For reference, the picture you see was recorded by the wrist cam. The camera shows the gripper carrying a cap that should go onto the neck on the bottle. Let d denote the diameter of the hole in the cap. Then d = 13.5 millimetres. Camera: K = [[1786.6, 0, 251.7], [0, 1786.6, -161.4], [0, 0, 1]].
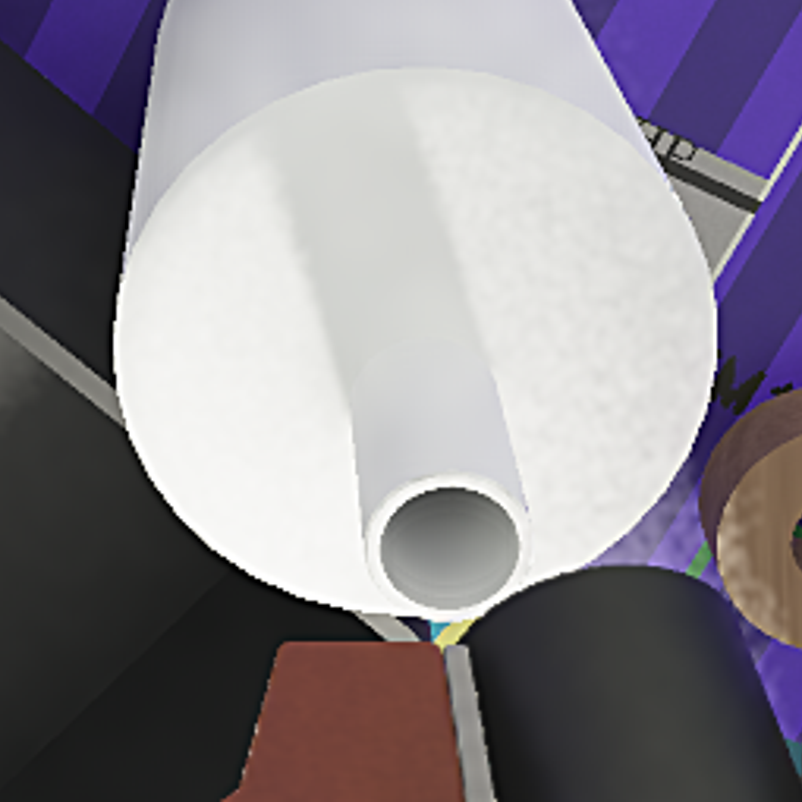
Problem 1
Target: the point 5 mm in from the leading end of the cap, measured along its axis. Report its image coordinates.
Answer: [615, 747]

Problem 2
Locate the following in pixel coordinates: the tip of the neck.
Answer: [449, 549]

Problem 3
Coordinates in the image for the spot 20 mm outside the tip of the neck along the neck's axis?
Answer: [483, 744]

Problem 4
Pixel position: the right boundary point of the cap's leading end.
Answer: [737, 625]

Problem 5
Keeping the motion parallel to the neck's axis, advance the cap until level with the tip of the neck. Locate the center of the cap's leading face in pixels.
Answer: [506, 353]

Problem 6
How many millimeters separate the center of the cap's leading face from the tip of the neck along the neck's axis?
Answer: 32.6 mm

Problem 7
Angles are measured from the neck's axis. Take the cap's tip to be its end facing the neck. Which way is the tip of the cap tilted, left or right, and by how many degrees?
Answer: Left, 3 degrees

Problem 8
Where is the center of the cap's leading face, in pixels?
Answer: [589, 660]

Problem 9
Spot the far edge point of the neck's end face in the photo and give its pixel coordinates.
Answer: [465, 621]

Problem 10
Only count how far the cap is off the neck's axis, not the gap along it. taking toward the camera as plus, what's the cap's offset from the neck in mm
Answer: +14.8 mm

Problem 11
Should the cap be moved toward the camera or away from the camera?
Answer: away from the camera

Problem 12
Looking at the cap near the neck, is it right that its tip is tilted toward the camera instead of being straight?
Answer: Yes

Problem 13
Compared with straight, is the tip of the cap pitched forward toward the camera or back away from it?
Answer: The tip is pitched forward toward the camera.

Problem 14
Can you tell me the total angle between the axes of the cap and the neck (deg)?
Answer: 18°
